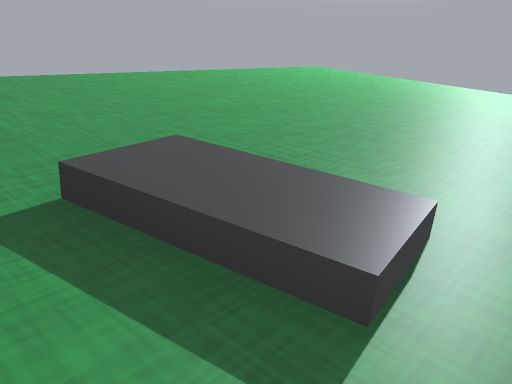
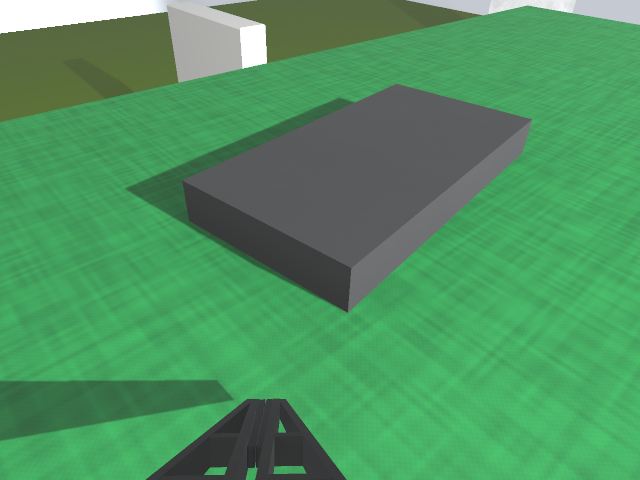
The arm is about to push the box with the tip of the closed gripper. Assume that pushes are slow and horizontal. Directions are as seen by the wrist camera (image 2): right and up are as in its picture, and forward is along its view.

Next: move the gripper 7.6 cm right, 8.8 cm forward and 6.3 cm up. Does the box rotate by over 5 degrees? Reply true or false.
false

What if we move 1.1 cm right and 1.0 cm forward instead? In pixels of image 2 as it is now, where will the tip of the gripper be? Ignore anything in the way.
(305, 395)

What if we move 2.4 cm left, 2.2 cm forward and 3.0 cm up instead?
(198, 288)

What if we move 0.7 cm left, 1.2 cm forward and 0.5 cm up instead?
(248, 376)
